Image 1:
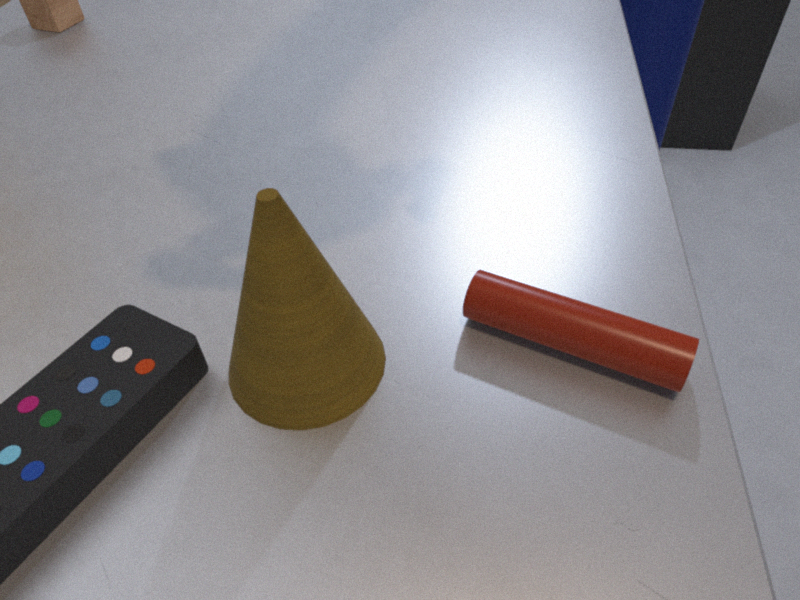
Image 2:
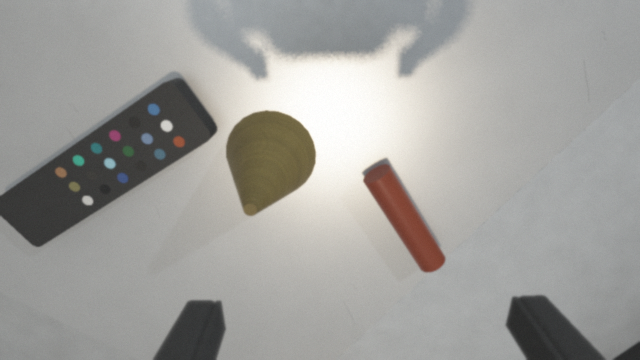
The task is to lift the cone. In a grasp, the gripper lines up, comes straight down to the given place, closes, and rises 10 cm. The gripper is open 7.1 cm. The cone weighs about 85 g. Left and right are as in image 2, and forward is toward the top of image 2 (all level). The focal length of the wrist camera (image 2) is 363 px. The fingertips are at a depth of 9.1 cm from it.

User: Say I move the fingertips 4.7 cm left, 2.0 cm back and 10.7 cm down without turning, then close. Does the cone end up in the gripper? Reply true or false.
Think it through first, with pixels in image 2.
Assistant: Open fingertips: [190, 198] and [320, 195]
Their height above the table: 6.0 cm
Way in: clear.
The fingers overlap it by 2.1 cm from their tips.
Width at the pads: 2.1 cm
Once gripped, the pads press on it about 20° from head-on.
Weight: about 85 g
Center of mass: [266, 166], 0.3 cm horizontally from the middle of where it's gripped
The pads can hold that.
Answer: true

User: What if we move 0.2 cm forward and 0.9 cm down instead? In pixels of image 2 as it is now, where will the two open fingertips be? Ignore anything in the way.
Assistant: [231, 282] and [493, 278]

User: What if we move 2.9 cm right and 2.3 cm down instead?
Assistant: [334, 259] and [565, 256]

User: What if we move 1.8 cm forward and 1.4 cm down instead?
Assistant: [230, 224] and [495, 220]

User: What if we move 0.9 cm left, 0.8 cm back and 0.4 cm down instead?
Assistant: [198, 327] and [462, 323]
